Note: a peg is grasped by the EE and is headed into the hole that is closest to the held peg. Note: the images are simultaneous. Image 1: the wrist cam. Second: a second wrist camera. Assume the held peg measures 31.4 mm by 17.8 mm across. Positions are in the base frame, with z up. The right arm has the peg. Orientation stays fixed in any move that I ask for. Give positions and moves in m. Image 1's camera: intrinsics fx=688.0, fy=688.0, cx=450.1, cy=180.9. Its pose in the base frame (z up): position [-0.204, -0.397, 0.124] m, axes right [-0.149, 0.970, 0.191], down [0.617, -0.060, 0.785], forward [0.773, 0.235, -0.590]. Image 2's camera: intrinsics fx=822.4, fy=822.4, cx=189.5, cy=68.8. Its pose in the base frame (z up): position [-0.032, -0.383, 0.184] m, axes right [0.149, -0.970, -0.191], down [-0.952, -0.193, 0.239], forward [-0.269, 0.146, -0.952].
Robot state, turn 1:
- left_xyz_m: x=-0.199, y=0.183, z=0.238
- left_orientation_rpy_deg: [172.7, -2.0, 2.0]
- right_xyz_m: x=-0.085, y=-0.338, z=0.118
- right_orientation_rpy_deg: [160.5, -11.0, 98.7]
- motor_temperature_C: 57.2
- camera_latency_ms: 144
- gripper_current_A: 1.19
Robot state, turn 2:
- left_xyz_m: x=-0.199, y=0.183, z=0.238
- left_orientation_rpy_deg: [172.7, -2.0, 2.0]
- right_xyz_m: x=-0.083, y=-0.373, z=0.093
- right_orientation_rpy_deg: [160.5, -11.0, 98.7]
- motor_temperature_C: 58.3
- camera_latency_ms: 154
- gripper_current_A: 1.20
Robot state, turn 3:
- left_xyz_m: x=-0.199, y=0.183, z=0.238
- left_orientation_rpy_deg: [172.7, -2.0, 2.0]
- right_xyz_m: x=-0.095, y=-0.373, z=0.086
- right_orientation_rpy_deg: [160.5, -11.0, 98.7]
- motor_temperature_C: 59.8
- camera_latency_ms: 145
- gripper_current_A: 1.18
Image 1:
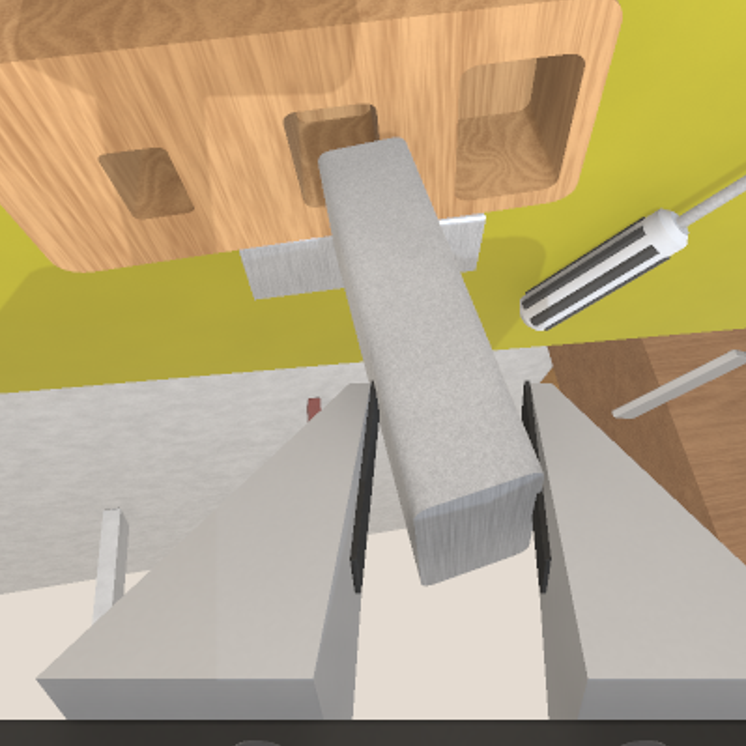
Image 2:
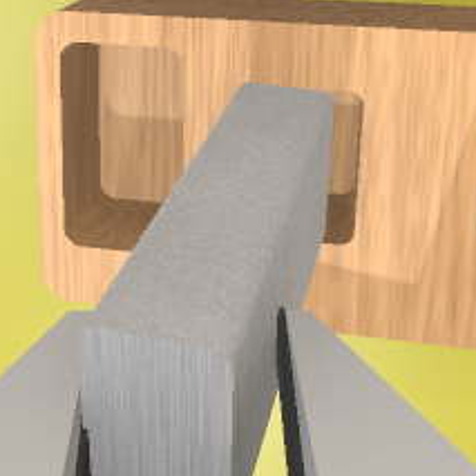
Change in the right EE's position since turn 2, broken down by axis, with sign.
x=-0.012, y=0.000, z=-0.007

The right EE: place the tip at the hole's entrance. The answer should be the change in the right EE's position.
x=-0.003, y=-0.006, z=-0.009
